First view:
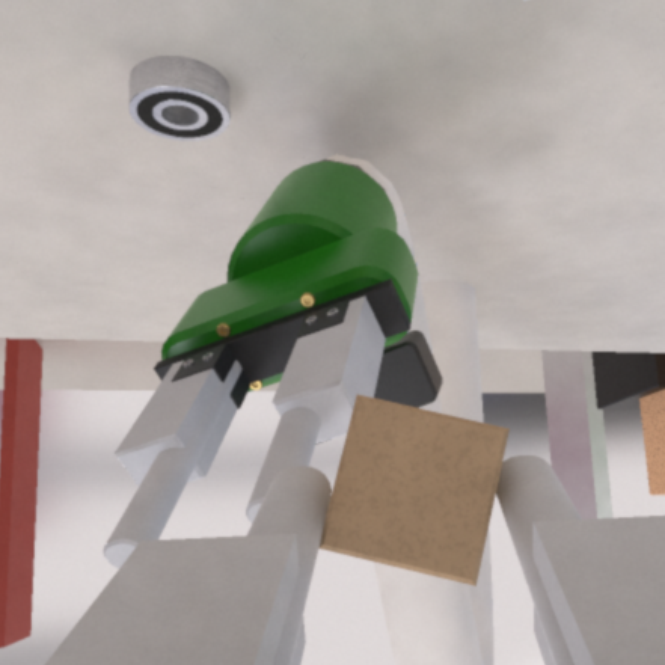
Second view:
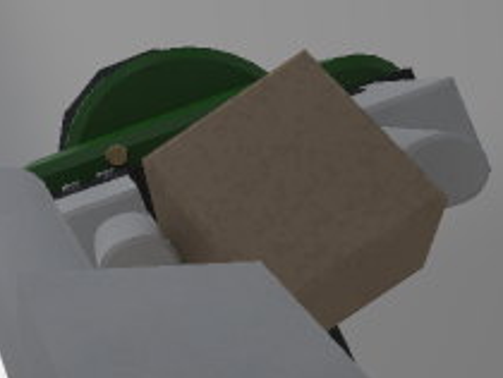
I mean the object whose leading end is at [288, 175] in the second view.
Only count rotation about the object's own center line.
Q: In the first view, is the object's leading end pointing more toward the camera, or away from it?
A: Away

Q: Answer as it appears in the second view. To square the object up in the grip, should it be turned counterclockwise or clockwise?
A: Clockwise

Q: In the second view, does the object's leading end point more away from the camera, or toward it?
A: Toward

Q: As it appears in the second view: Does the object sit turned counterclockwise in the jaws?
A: Yes
